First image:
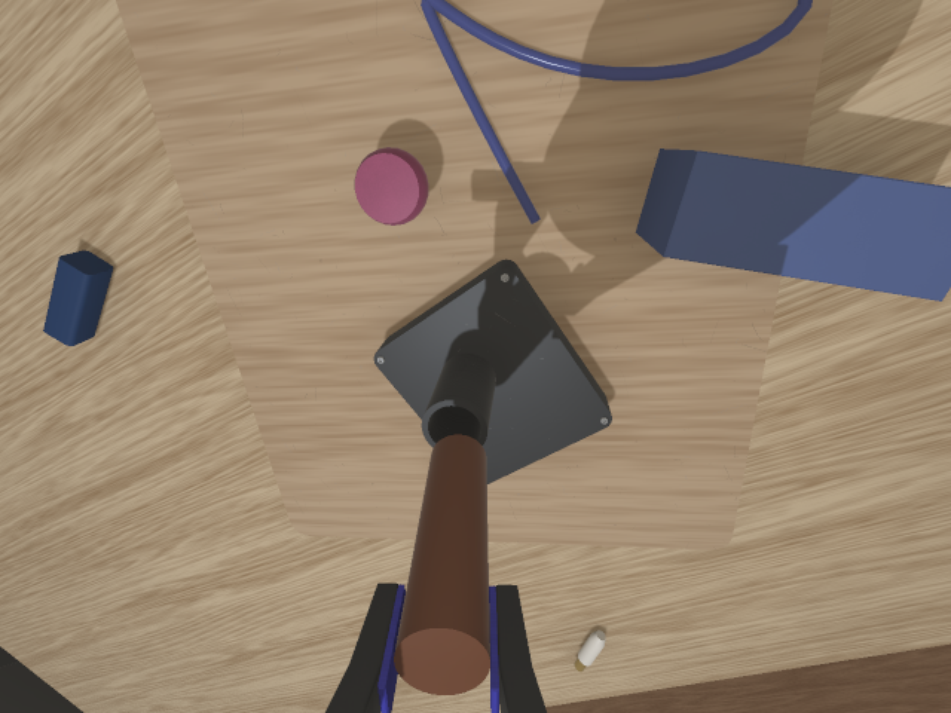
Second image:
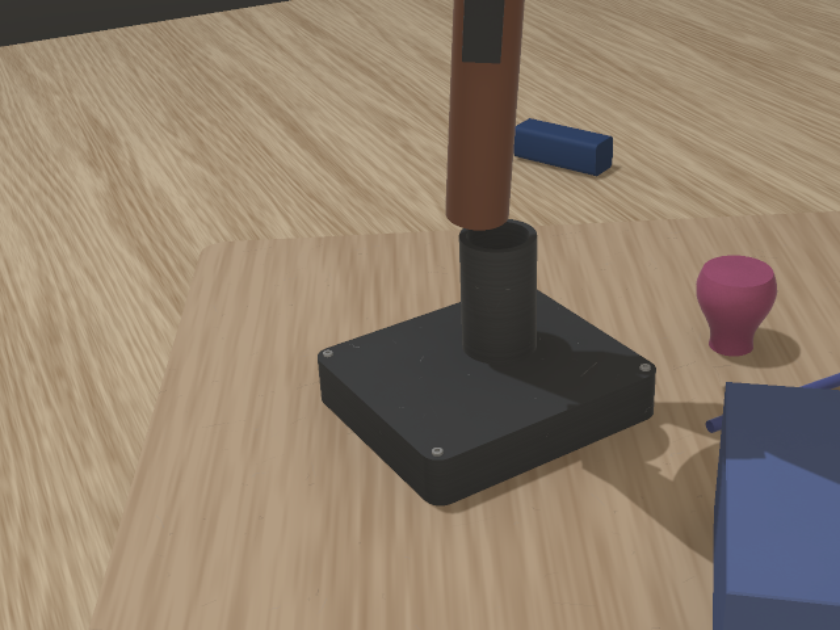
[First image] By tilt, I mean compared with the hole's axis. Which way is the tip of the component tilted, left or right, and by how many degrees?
Left, 5 degrees

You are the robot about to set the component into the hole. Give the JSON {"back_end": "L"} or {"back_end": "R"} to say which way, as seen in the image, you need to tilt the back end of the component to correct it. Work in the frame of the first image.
{"back_end": "L"}

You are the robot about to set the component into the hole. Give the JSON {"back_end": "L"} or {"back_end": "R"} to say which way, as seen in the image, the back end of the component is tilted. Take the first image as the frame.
{"back_end": "R"}

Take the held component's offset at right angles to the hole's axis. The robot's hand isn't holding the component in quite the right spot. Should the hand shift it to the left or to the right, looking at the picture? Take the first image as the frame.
It should shift it to the left.

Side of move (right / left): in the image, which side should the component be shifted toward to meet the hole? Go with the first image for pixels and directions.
Left

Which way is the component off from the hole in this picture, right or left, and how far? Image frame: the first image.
Right, 5.5 mm

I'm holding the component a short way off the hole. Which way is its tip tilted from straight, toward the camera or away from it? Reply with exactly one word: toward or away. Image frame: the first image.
away

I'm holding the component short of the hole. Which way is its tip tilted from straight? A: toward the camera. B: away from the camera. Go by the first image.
B

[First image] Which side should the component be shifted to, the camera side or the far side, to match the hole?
The camera side, 7.4 mm.

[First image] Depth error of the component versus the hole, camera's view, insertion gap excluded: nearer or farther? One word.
farther
